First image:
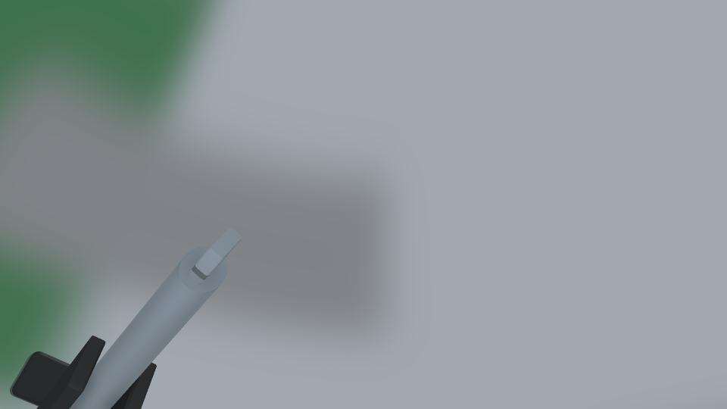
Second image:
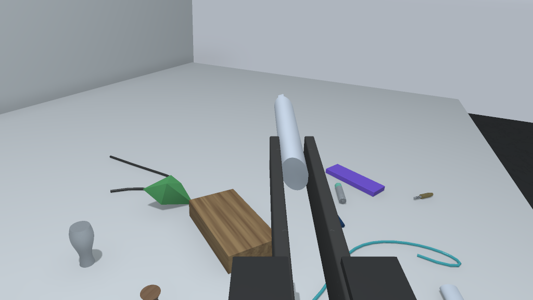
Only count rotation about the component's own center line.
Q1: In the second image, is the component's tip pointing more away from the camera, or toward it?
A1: away

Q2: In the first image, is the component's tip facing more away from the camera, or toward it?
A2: toward

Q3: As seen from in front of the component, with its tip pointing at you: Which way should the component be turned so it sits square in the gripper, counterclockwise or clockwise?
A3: counterclockwise

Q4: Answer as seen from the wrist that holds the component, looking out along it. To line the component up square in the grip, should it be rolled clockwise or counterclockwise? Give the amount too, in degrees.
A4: 18° clockwise

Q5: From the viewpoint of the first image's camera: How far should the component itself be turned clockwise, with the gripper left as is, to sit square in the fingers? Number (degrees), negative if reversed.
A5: -18
